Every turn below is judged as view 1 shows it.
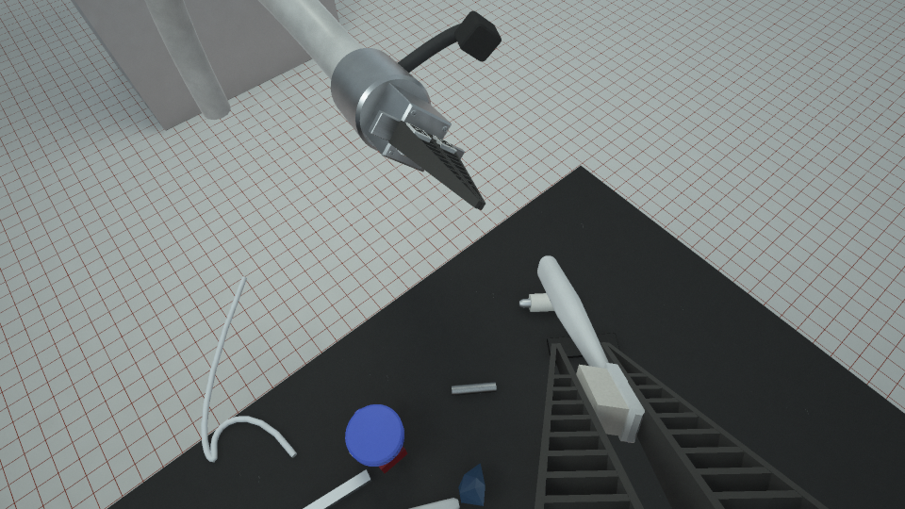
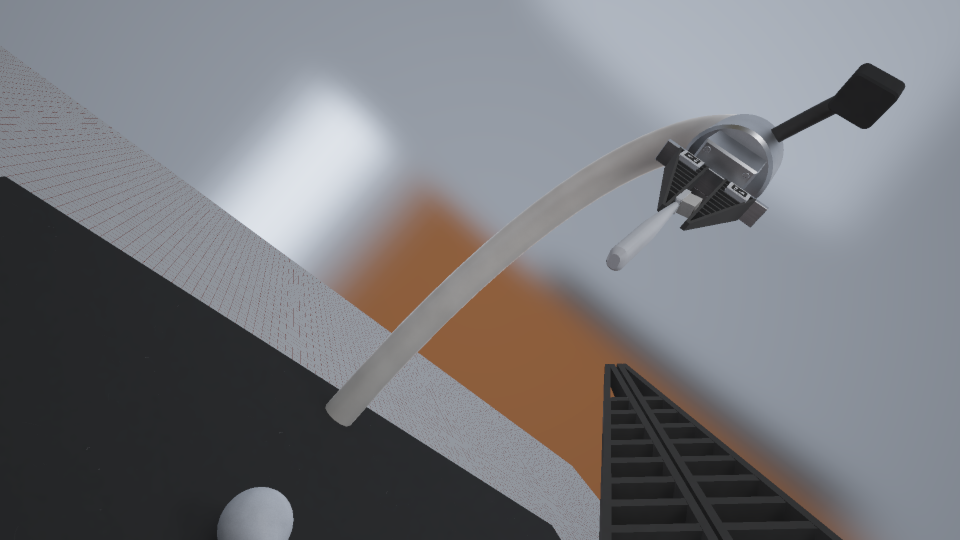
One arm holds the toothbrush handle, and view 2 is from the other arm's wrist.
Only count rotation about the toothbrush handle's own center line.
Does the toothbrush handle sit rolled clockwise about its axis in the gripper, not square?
yes

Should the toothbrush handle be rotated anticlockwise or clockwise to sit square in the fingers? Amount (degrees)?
anticlockwise, 11 degrees
